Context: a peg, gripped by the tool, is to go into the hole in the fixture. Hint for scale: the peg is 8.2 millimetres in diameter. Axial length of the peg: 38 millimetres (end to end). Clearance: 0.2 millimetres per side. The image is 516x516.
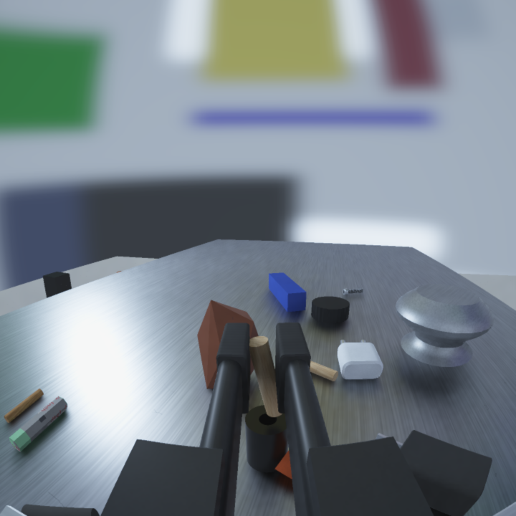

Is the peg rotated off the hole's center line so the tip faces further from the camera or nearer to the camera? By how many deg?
2 degrees further
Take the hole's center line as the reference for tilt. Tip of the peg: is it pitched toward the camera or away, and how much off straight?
Away, 2°
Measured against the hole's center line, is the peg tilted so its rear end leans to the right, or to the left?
Left
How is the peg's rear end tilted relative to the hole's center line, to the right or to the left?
Left
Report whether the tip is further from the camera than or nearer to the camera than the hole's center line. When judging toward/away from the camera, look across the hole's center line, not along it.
Nearer
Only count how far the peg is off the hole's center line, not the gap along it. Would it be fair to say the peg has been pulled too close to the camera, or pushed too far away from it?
pulled
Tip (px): (275, 410)
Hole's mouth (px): (267, 419)
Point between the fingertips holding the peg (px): (262, 350)
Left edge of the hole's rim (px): (258, 418)
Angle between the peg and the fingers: 89 degrees
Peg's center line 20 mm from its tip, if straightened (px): (276, 376)
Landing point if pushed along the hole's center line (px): (275, 421)
